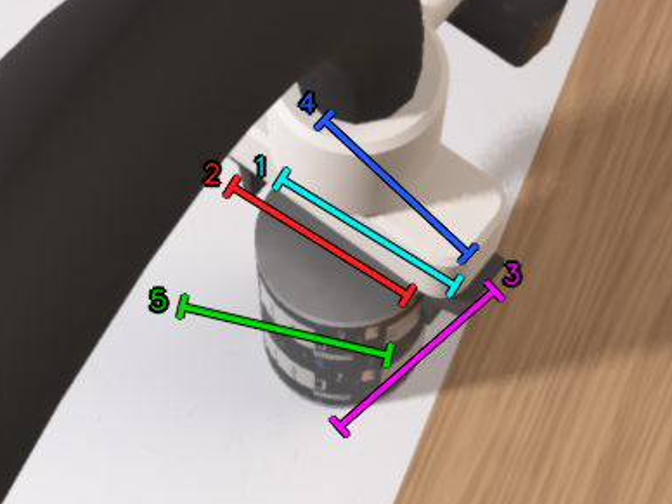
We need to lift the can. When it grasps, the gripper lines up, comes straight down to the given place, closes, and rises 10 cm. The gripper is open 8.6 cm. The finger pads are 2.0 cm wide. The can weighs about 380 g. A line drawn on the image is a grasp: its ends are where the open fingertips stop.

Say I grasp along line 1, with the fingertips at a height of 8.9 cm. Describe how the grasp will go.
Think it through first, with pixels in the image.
Open fingertips: (281, 179) and (455, 285)
Way in: clear.
The fingers overlap it by 2.1 cm from their tips.
Width at the pads: 7.2 cm
Once gripped, the pads press on it about 10° from head-on.
Weight: about 380 g
Center of mass: (345, 288), 1.4 cm horizontally from the middle of where it's gripped
The pads can hold that.
Answer: It's held firmly, and lifts cleanly.
